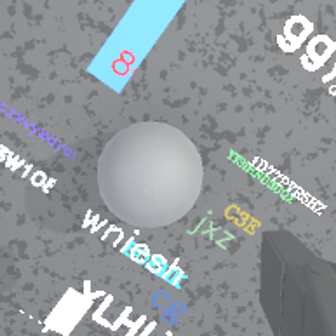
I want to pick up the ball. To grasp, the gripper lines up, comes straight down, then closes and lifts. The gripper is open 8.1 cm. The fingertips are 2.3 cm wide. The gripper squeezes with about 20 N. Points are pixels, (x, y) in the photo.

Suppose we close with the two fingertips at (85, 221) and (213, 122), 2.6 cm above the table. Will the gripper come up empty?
No.
